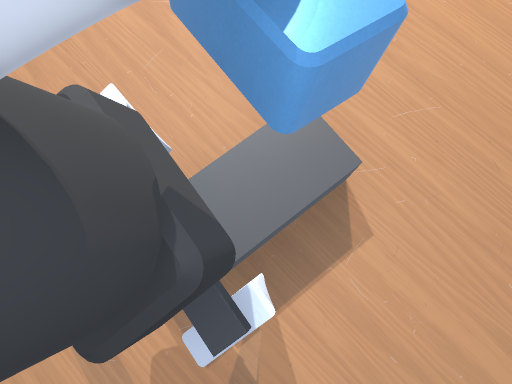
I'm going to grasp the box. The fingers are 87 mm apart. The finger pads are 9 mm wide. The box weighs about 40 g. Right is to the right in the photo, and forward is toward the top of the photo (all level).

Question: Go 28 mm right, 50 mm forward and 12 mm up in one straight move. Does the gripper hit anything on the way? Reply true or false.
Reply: true
